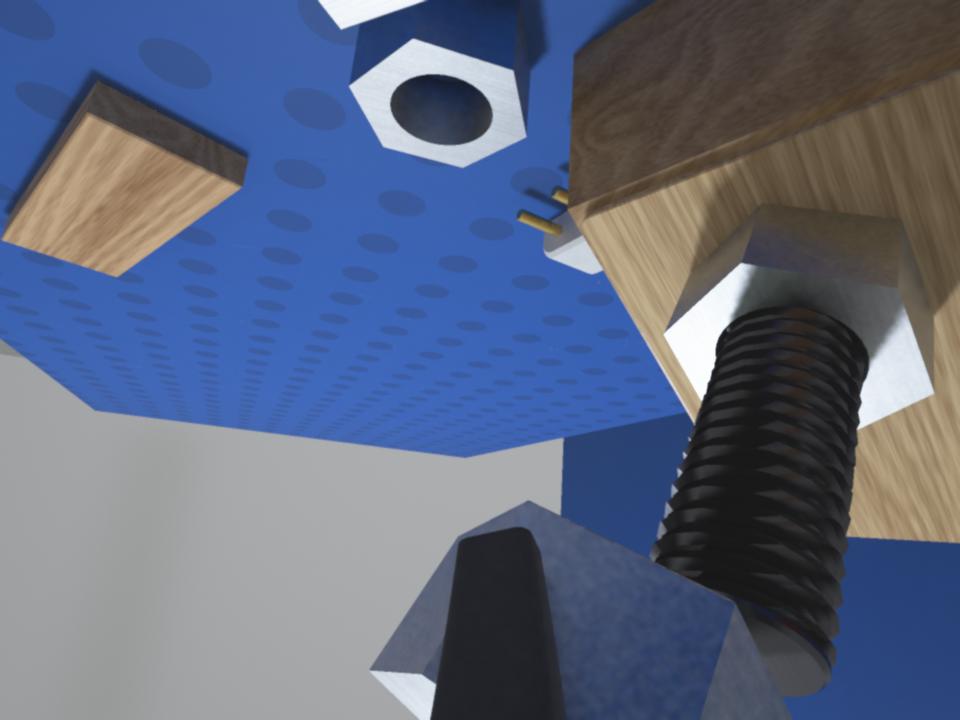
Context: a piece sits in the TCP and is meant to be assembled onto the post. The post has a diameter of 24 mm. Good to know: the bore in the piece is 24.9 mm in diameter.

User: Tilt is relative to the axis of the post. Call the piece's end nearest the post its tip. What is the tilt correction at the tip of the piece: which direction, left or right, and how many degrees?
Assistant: Left, 4°

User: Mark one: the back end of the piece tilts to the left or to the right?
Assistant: left

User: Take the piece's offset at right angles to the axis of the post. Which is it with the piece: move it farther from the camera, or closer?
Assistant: Move it farther from the camera, 4.4 mm.

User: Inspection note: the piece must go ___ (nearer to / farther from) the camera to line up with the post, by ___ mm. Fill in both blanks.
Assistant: Farther from, 4.4 mm

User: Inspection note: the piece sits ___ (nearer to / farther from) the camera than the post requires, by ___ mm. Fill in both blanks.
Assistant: Nearer to, 4.4 mm

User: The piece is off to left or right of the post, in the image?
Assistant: Left

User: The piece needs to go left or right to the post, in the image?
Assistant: Right

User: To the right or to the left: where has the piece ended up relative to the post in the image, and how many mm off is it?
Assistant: To the left, 14.1 mm
